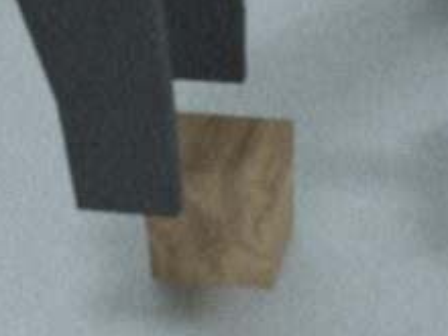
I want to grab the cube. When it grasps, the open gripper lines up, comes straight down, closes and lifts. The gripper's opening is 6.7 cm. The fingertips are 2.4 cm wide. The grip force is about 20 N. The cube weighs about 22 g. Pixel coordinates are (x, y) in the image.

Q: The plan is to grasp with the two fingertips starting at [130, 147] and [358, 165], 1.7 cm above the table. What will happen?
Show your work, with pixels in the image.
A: Way in: clear.
The fingers overlap it by 1.6 cm from their tips.
Width at the pads: 3.2 cm
Once gripped, the pads press on it head-on.
Weight: about 22 g
Center of mass: [223, 198], 1.5 cm horizontally from the middle of where it's gripped
The pads can hold that.
Answer: It's held firmly, and lifts cleanly.
